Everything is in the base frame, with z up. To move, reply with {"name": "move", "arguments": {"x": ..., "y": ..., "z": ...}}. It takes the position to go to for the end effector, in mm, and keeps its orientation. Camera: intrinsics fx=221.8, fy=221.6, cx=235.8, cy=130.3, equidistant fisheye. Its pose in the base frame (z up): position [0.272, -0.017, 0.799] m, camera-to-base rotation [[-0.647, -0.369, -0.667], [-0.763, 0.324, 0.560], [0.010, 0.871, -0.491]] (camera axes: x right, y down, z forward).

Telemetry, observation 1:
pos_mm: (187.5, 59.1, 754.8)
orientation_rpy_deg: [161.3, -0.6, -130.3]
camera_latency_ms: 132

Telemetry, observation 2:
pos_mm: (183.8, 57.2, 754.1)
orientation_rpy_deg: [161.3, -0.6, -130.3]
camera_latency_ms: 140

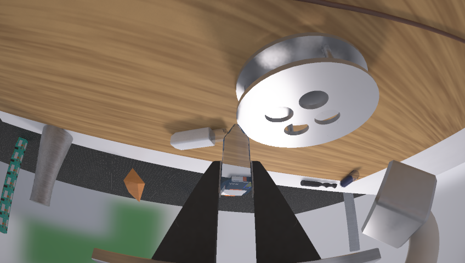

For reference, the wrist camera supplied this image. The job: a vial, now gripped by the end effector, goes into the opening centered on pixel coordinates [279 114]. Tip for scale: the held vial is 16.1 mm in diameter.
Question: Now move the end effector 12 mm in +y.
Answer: {"name": "move", "arguments": {"x": 183.8, "y": 69.2, "z": 754.1}}
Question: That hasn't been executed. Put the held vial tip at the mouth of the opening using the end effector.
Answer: {"name": "move", "arguments": {"x": 173.1, "y": 30.0, "z": 751.7}}
